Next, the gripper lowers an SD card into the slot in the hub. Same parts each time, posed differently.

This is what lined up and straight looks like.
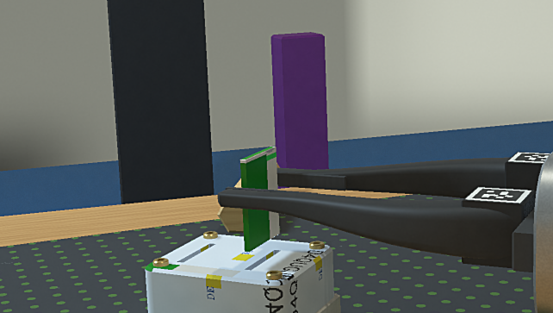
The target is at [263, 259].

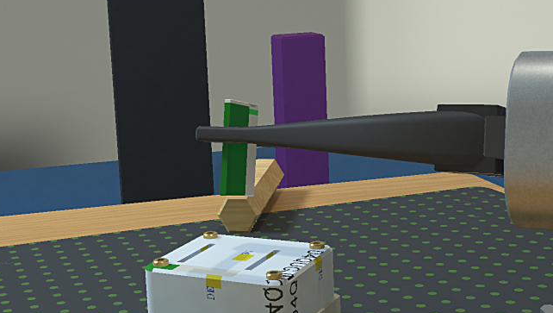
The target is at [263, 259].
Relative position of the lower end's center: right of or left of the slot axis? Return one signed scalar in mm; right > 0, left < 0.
-7.9
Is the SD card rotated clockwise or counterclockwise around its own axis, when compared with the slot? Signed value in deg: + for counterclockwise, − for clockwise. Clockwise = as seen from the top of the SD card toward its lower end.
3
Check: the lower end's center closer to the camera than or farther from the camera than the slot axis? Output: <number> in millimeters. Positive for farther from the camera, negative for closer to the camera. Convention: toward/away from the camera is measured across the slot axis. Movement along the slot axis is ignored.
-6.0

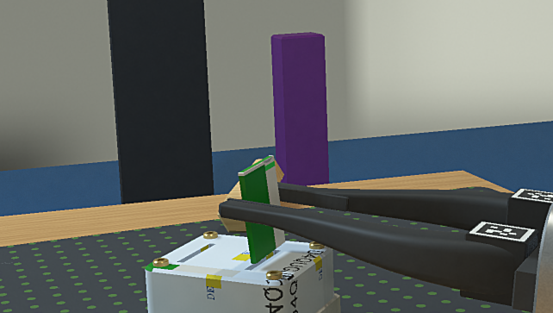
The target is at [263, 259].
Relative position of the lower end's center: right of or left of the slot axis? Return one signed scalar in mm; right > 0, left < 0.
2.0
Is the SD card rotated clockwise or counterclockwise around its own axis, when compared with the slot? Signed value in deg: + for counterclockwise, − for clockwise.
0
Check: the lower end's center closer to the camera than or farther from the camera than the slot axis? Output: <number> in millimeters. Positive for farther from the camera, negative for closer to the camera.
-1.1

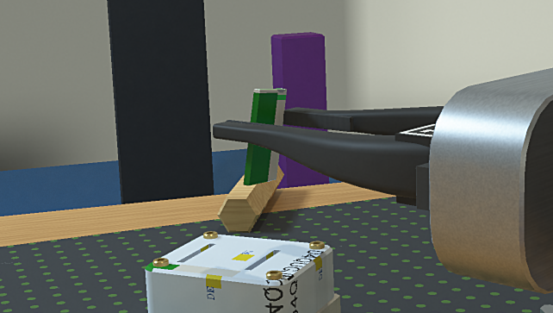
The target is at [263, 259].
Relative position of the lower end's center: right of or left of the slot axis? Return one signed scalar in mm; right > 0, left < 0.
0.1
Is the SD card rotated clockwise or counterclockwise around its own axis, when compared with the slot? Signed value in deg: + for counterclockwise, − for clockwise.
3
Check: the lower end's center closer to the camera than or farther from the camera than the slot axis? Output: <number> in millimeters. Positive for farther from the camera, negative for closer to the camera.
-5.5

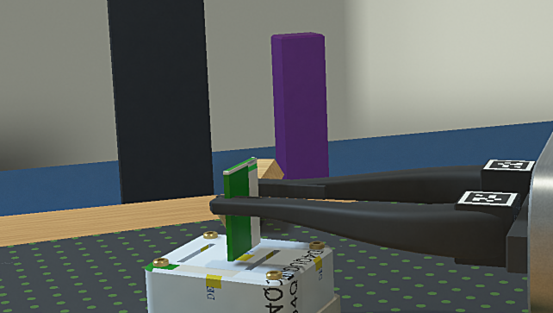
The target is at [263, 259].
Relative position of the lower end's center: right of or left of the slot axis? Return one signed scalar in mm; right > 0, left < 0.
-6.5
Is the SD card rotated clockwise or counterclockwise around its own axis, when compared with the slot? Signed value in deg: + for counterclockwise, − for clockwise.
2
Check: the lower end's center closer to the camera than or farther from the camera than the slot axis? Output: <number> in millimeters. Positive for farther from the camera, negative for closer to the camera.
5.2

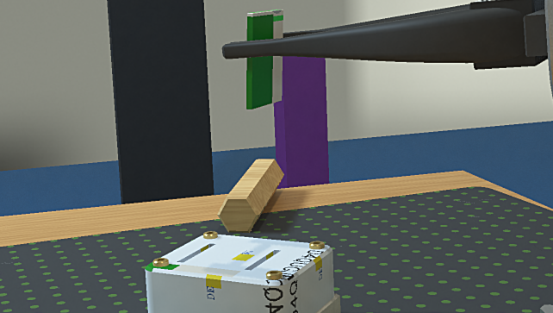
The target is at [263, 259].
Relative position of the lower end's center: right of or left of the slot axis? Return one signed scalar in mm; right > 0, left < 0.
2.8
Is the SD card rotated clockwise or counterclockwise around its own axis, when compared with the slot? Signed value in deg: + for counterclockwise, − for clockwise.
0
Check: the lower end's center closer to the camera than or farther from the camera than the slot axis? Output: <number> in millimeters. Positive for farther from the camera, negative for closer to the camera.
3.0
